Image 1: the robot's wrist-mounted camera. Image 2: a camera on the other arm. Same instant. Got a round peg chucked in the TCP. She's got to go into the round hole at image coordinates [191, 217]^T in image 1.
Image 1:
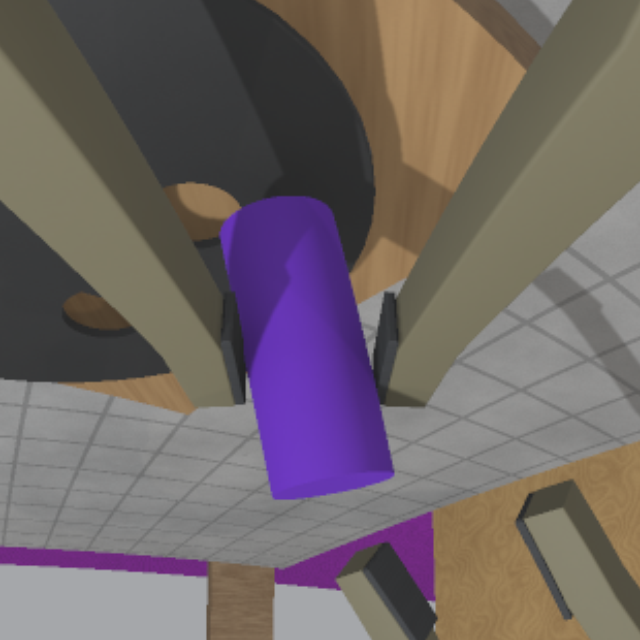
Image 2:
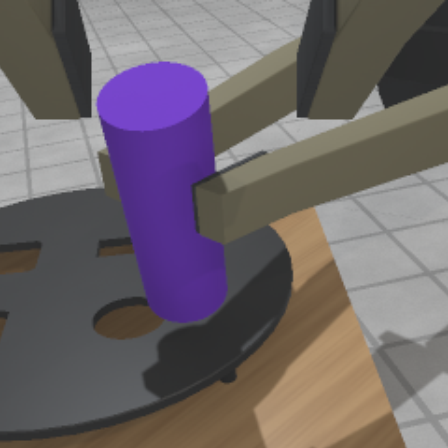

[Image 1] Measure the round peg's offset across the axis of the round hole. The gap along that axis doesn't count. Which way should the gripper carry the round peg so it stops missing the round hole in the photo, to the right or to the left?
It should carry it to the left.

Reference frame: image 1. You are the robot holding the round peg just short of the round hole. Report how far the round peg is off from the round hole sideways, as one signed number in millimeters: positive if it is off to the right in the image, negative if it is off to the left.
+16.7 mm

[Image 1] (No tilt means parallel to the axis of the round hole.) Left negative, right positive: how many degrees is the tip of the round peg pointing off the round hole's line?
-12.8°

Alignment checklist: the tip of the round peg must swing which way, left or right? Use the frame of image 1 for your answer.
right

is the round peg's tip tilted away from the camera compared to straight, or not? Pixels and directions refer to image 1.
no

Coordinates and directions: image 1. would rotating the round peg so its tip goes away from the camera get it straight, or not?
yes

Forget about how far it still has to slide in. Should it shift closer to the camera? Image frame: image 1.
No
